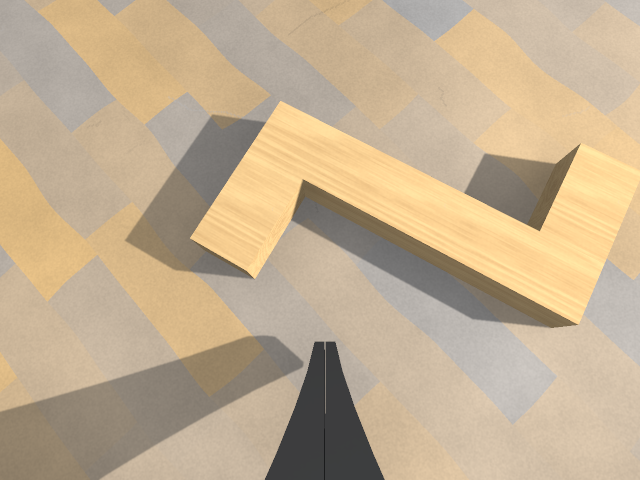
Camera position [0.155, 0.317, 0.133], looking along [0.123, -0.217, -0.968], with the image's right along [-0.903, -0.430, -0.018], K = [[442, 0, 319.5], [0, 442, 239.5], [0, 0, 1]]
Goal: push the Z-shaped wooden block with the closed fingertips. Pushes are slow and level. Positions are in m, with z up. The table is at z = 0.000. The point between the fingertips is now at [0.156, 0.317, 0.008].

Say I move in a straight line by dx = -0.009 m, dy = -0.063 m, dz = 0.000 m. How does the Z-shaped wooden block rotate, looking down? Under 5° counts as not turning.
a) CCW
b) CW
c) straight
c

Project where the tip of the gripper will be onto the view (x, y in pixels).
[440, 172]

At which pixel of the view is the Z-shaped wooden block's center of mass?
[413, 212]

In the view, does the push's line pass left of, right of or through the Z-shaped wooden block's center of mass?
Through it
